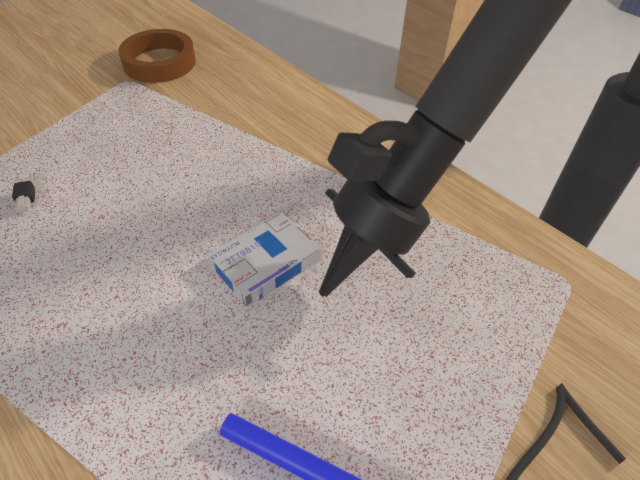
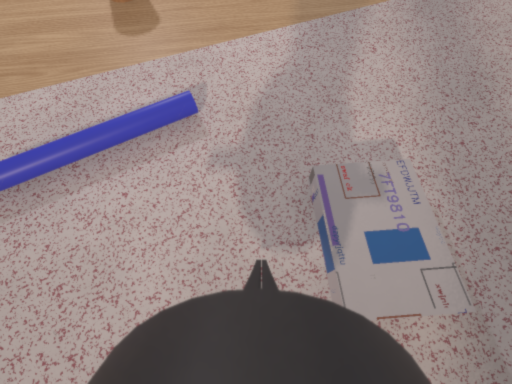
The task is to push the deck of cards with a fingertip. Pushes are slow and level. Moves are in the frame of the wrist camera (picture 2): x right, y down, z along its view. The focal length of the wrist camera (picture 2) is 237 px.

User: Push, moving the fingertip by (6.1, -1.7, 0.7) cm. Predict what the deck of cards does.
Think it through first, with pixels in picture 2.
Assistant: The push goes from (261, 265) to (367, 232).
In picture 2, it goes mostly right.
The center of mass is at (376, 232).
The push's line passes through the center of mass.
Pushing right, through the center of mass, slides it with almost no turn.
Answer: It slides along with almost no turn.

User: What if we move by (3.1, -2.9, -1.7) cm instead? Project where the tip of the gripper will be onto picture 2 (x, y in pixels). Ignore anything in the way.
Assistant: (327, 216)

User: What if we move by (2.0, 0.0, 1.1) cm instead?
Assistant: (294, 259)
